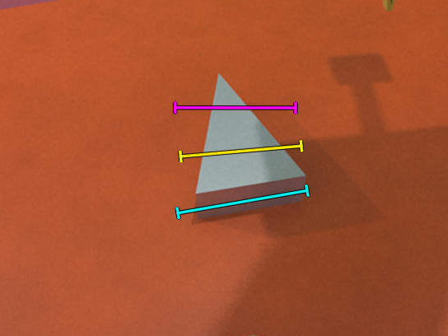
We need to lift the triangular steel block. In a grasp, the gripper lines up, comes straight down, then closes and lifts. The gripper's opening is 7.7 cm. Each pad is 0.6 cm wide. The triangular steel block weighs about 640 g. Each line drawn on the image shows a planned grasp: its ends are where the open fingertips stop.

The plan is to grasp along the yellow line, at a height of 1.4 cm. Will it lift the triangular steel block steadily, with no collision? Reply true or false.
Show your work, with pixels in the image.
Open fingertips: (180, 156) and (301, 145)
Way in: clear.
The fingers overlap it by 1.1 cm from their tips.
Width at the pads: 4.4 cm
Once gripped, the pads press on it about 20° from head-on.
Weight: about 640 g
Center of mass: (238, 155), 0.3 cm horizontally from the middle of where it's gripped
The pads can hold that.
Answer: true
